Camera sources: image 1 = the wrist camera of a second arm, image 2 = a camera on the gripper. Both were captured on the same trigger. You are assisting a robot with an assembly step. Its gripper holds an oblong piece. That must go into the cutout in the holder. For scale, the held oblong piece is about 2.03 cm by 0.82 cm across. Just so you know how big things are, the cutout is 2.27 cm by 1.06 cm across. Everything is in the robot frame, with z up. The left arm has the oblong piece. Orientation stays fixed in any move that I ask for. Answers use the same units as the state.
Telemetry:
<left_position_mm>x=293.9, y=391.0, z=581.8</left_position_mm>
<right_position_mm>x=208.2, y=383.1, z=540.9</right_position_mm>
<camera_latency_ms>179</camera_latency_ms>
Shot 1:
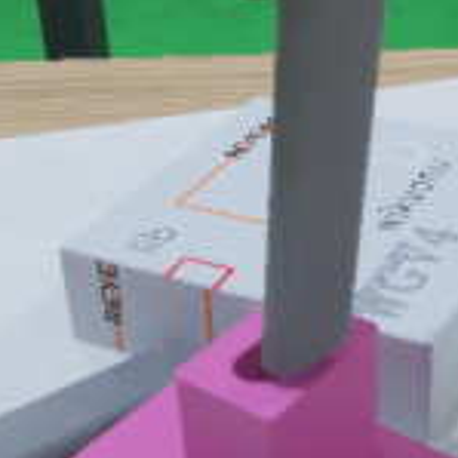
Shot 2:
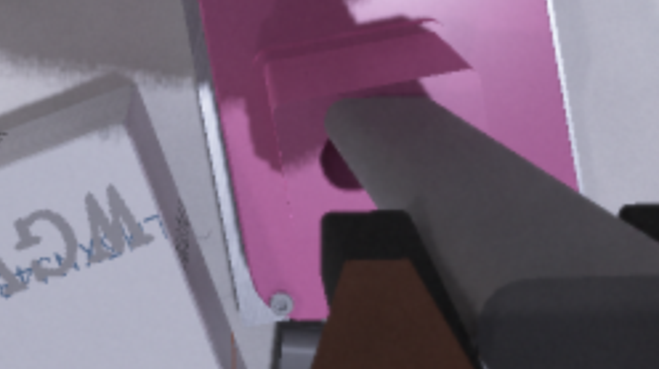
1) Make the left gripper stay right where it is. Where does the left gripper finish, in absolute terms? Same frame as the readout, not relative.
x=293.9, y=391.0, z=581.8
